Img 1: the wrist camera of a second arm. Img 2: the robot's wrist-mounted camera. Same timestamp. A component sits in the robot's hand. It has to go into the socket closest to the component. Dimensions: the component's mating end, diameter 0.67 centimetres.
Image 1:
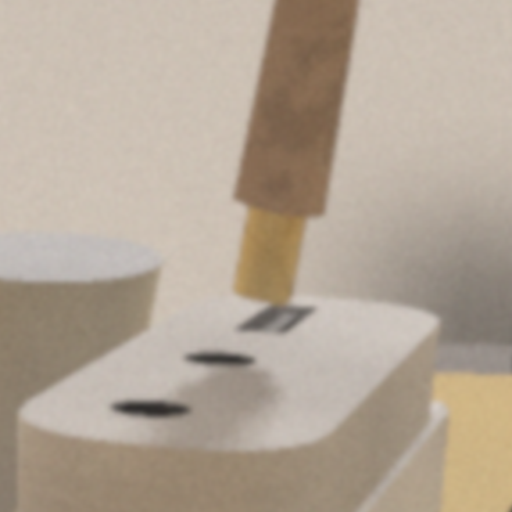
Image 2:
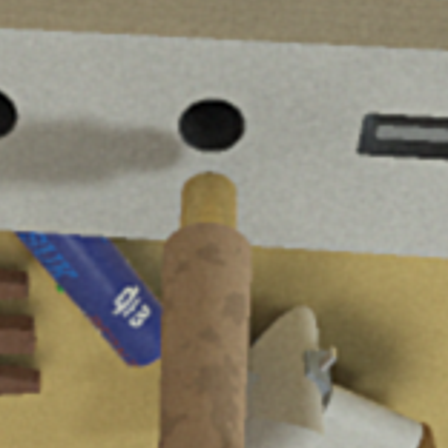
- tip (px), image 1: (261, 296)
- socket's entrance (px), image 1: (220, 359)
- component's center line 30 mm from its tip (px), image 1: (314, 14)
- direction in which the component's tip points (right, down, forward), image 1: [-0.16, 0.91, 0.39]
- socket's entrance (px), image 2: (211, 126)
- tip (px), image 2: (209, 190)
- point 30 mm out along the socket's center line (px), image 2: (208, 292)
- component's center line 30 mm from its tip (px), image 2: (202, 395)
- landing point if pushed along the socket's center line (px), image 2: (210, 154)
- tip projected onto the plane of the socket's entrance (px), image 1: (258, 362)

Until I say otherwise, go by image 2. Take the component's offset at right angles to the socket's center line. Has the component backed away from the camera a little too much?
Yes

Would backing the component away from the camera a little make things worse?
Yes

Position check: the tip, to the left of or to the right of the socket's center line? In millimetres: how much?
left, 0.1 mm

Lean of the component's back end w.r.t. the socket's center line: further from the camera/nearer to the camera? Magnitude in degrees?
further, 8°
